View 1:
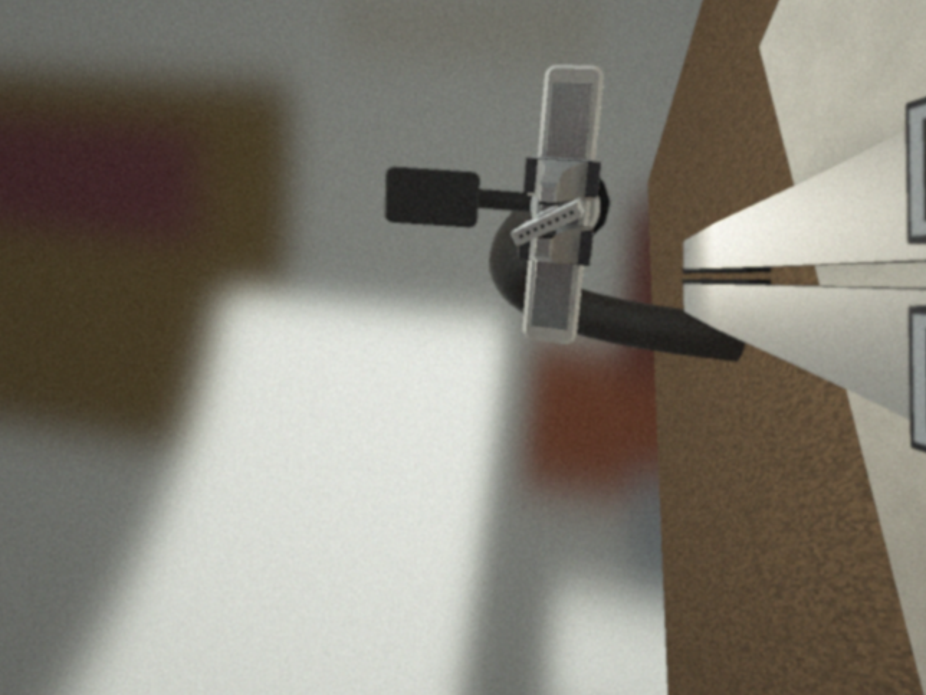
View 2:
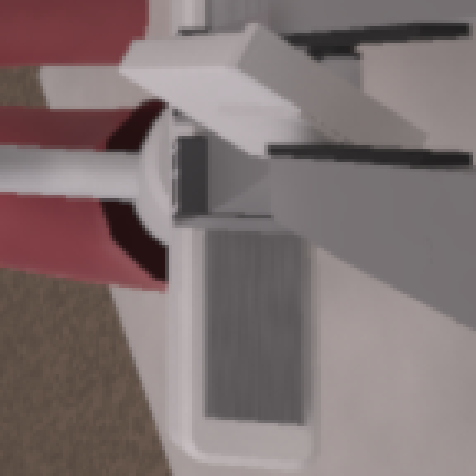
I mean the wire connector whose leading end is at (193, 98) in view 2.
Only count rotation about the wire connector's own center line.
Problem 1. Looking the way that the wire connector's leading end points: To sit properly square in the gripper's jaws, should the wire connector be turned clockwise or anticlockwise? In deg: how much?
30 degrees anticlockwise
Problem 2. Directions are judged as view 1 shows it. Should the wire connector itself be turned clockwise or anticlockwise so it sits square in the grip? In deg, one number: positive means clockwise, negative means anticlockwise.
30
